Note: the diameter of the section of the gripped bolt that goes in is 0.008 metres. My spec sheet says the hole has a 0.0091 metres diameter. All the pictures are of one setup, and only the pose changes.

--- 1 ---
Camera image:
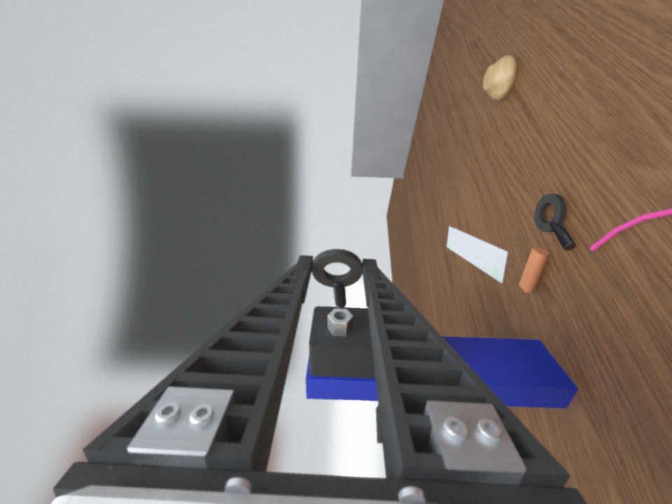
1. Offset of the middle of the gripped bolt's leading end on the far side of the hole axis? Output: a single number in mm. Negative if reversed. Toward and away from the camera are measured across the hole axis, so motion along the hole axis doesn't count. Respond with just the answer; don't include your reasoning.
-0.2
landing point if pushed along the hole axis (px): (340, 315)
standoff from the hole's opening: 10.4 mm

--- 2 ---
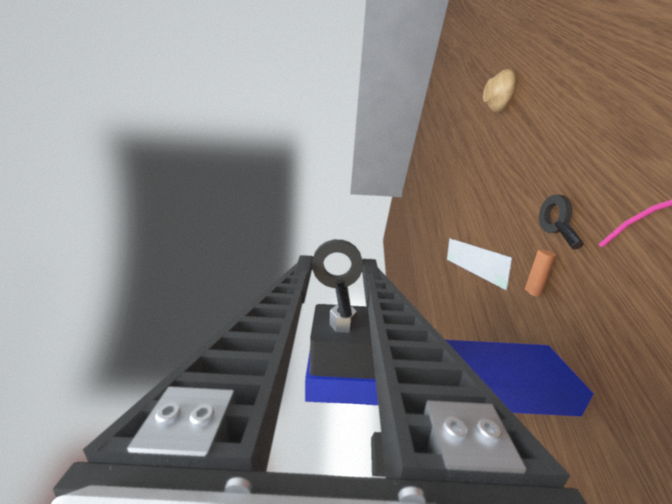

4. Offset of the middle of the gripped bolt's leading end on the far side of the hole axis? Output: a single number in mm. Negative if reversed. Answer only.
-9.0
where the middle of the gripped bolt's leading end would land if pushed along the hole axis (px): (345, 318)
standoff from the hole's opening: 2.8 mm

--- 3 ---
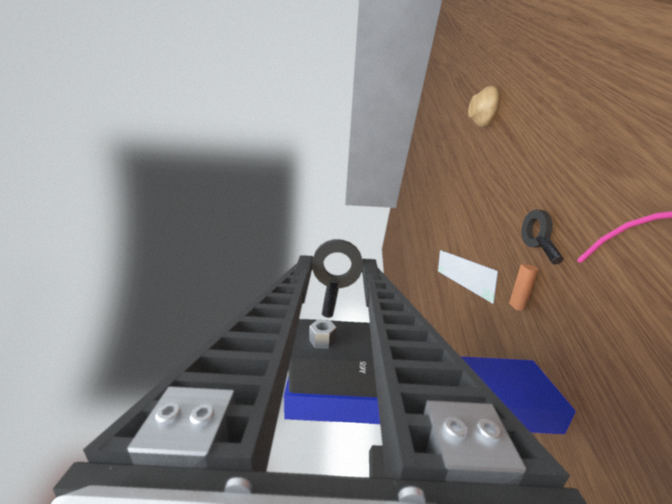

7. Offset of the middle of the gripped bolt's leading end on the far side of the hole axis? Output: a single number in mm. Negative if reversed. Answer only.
-4.4
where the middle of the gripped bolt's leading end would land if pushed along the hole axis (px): (326, 330)
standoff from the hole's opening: 12.0 mm
